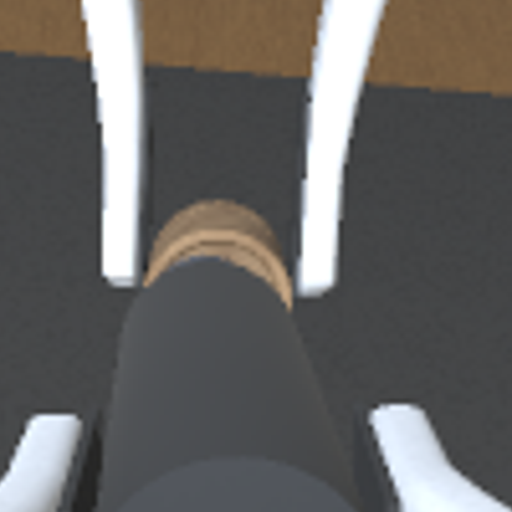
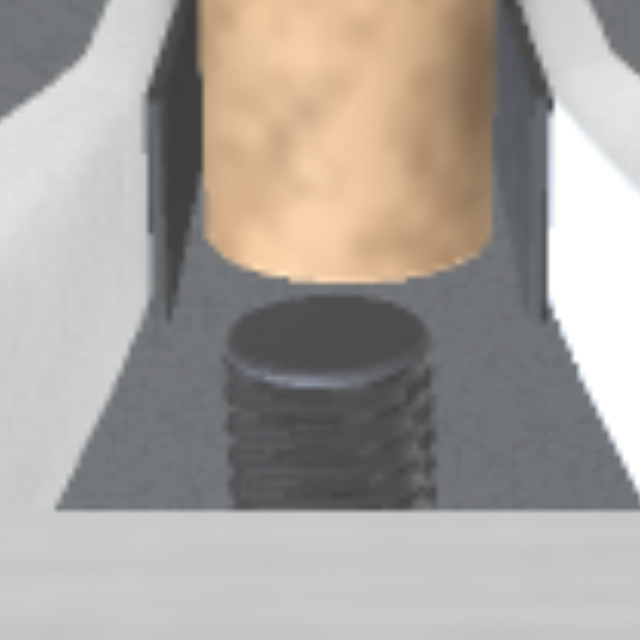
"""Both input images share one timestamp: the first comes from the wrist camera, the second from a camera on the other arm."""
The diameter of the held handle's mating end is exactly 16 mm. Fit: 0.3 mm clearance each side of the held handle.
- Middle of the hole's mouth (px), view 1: (217, 305)
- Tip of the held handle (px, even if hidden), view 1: (205, 311)
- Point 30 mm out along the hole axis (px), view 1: (217, 351)
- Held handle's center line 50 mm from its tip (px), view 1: (214, 402)
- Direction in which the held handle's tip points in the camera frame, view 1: [0.01, -0.25, 0.97]
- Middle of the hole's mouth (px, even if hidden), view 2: (348, 232)
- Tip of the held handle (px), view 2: (326, 331)
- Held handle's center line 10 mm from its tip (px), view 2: (331, 453)
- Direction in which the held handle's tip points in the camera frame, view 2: [-0.04, -0.97, -0.26]
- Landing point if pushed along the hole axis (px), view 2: (326, 234)
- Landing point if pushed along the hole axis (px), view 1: (205, 301)
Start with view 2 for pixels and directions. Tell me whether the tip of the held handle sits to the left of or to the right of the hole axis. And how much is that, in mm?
Left, 2 mm
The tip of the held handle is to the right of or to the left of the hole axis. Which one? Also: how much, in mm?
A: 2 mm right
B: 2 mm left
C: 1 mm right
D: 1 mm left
B
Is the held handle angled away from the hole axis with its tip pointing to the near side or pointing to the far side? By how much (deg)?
0 deg
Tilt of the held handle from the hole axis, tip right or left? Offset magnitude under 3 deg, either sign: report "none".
none
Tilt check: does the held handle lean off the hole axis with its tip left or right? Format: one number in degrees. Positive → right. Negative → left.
-1
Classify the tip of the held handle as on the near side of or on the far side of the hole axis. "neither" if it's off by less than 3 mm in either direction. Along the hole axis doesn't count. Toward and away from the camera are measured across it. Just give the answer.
neither
